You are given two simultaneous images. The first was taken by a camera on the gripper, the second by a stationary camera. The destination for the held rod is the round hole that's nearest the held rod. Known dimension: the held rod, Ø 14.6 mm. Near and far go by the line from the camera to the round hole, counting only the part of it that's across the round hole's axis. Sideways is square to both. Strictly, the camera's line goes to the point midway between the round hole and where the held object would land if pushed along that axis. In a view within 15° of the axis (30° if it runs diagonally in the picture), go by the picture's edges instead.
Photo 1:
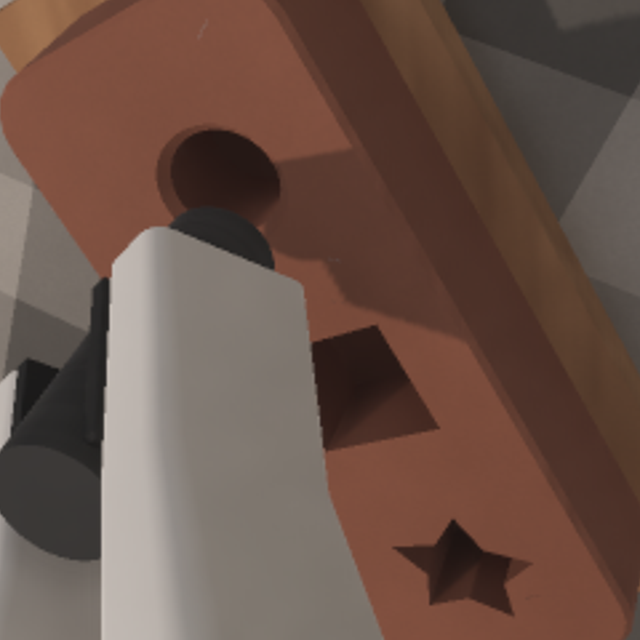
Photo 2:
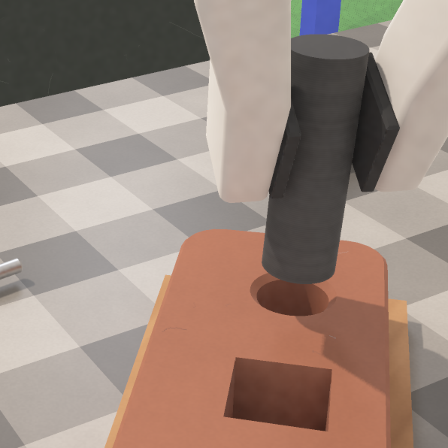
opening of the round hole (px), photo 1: [220, 187]
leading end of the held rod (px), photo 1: [217, 258]
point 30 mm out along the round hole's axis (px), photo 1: [122, 322]
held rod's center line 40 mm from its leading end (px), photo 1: [80, 465]
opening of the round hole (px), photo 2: [292, 292]
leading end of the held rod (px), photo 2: [298, 265]
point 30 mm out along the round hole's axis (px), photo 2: [303, 164]
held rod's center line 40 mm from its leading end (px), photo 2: [323, 77]
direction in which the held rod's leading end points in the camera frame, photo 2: [0.00, 0.88, 0.47]
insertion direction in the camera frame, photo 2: [0.04, 0.88, 0.48]
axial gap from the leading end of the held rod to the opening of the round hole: 10 mm
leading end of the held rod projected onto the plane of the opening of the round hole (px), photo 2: [294, 305]
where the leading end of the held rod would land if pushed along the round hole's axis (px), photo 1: [245, 217]

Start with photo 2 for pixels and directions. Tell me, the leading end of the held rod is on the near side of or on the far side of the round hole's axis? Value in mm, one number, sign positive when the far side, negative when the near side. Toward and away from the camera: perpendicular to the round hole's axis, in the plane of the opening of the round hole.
-5

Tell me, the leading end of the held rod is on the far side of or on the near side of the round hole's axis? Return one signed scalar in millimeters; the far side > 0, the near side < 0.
-5

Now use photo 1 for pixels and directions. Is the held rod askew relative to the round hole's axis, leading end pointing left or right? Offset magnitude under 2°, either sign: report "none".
none
